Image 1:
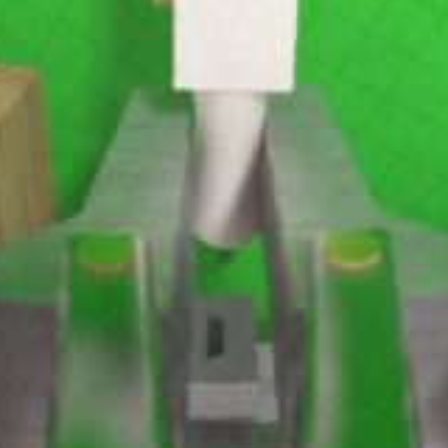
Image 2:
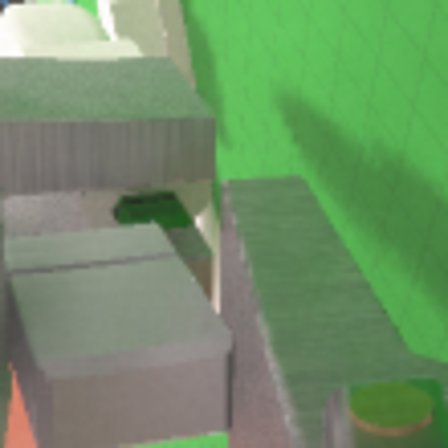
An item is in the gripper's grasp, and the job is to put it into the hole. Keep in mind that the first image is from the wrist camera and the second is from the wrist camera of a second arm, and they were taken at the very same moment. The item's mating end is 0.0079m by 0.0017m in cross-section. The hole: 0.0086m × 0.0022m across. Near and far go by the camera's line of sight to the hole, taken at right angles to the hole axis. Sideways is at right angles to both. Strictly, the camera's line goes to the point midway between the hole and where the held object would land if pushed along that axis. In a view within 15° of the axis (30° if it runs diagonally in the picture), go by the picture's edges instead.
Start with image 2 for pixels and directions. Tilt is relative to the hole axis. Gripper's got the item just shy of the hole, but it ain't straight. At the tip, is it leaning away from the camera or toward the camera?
Away
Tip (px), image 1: (225, 248)
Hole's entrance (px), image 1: (215, 336)
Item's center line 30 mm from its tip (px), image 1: (232, 41)
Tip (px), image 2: (160, 223)
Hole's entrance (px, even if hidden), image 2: (79, 275)
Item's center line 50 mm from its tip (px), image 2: (67, 70)
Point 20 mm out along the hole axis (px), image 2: (44, 198)
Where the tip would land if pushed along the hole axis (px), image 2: (179, 250)
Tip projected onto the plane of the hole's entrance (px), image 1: (226, 285)
